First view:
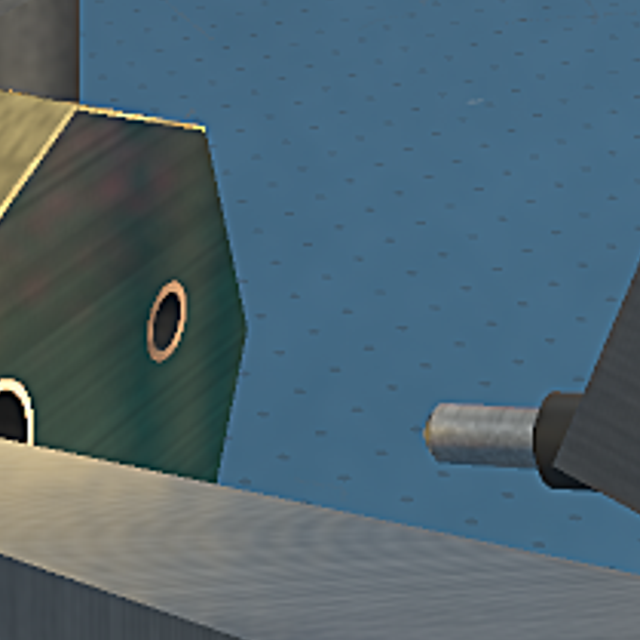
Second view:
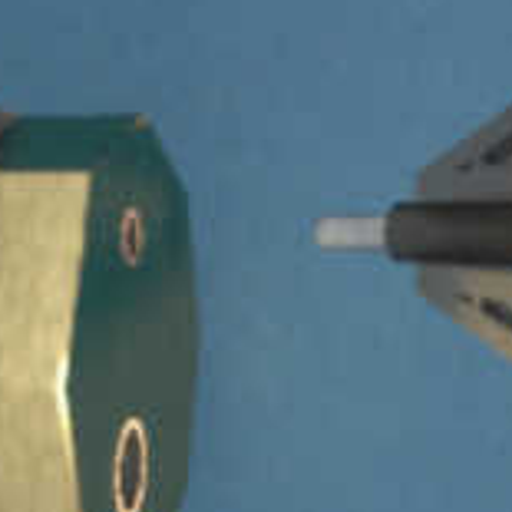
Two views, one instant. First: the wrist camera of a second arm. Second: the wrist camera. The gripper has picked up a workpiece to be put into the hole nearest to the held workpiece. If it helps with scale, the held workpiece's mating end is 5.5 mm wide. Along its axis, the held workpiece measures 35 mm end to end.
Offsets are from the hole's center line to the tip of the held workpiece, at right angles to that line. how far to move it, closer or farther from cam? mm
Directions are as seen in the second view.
closer, 5.2 mm

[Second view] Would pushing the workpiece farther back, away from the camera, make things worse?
Yes

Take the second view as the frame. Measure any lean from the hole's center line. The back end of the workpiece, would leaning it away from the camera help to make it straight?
Yes

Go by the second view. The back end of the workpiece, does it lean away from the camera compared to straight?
No
